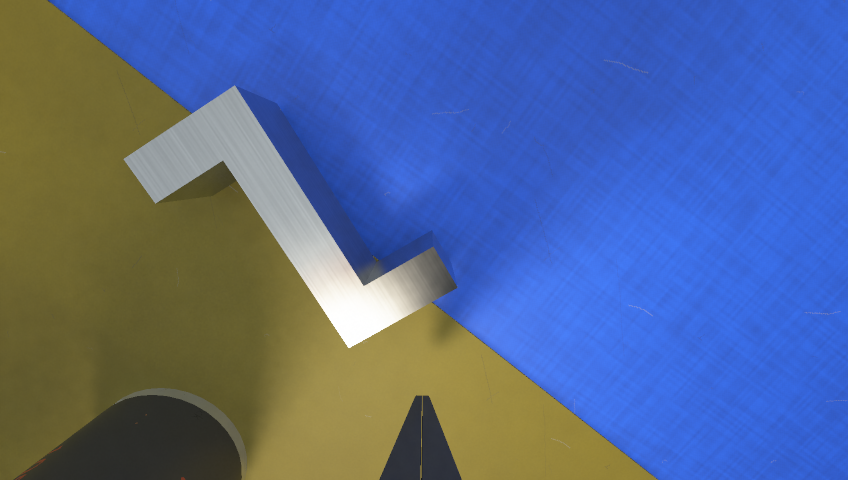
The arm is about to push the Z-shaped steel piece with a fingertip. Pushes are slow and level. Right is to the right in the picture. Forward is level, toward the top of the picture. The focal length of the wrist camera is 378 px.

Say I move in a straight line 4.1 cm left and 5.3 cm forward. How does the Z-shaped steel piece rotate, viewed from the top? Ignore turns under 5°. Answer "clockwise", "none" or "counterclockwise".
clockwise

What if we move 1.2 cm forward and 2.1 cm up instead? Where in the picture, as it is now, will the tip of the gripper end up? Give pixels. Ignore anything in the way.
(421, 406)

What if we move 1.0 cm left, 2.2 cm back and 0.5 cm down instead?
(397, 445)

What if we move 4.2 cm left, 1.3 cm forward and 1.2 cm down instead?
(311, 348)
